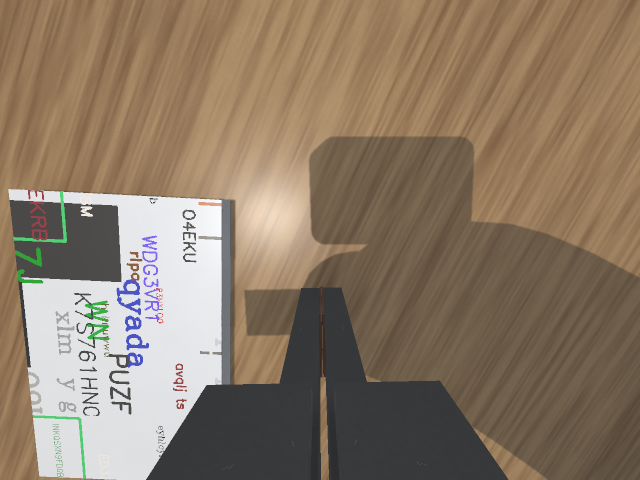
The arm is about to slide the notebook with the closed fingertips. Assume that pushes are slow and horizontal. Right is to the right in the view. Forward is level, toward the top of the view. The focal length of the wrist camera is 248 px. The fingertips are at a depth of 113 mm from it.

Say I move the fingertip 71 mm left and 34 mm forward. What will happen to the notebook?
It slides, and turns counterclockwise by about 25° (seen from above).

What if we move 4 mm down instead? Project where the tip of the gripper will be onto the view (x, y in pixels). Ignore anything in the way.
(321, 308)

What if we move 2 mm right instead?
(326, 311)

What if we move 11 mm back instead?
(321, 333)
